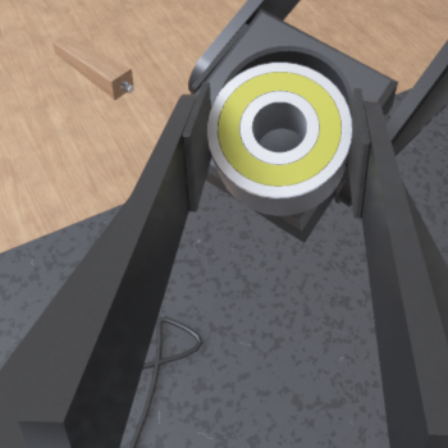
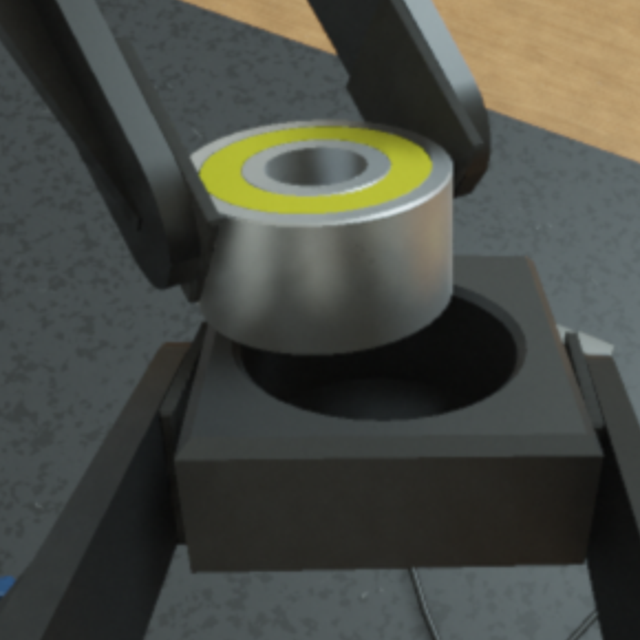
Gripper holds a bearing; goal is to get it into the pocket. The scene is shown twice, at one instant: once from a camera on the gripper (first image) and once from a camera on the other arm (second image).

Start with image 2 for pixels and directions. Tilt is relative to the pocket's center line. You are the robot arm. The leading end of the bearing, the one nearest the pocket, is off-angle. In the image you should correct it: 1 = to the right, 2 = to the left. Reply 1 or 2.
2
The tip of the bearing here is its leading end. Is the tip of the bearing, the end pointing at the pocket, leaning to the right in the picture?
Yes
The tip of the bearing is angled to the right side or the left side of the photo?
It is angled to the right side.
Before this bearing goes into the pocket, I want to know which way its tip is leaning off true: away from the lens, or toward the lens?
Away from the lens
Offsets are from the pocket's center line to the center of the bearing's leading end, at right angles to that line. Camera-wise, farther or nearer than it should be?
Farther
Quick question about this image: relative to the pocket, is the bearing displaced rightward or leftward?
It's displaced leftward.
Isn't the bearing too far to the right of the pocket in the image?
No
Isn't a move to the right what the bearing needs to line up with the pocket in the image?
Yes
